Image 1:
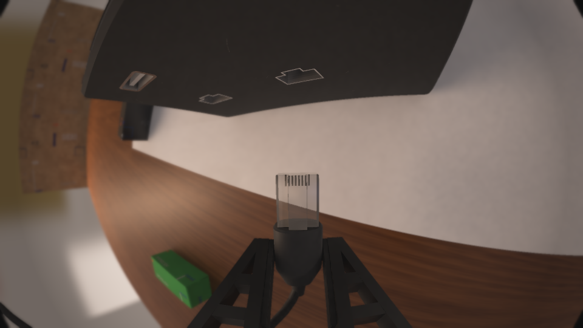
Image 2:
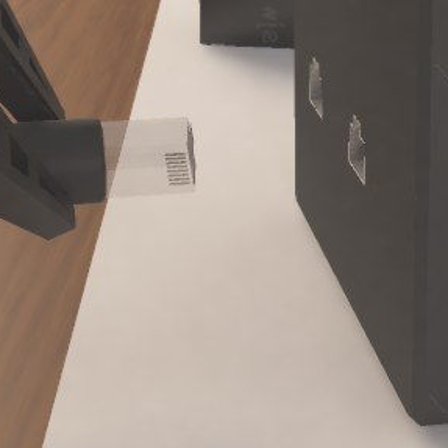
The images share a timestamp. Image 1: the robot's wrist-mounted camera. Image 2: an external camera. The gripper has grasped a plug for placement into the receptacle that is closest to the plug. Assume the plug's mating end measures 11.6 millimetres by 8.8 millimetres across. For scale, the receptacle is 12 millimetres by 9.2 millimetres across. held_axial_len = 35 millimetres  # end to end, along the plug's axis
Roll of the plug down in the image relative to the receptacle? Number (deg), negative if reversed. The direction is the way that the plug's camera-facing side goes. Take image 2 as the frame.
27
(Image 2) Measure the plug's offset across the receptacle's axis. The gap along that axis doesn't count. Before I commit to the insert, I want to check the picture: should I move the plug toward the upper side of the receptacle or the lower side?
Move it toward the lower side in the picture.
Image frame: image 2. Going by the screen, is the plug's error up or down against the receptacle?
The error is up on the screen.
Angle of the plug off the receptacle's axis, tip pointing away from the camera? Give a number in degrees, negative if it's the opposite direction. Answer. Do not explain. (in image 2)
0
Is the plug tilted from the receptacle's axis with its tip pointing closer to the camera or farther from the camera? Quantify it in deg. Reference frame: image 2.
0 degrees
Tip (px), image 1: (297, 173)
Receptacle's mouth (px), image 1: (299, 77)
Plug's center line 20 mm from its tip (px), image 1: (298, 239)
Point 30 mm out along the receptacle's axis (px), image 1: (302, 178)
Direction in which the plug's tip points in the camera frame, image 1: [-0.02, -1.00, -0.04]
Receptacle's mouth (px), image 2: (357, 152)
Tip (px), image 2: (191, 154)
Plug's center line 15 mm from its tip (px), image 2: (102, 159)
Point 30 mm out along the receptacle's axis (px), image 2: (183, 162)
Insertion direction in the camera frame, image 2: [0.98, -0.05, 0.21]
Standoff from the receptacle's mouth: 29 mm
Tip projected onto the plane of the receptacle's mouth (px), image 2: (355, 144)
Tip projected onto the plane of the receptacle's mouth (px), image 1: (295, 76)
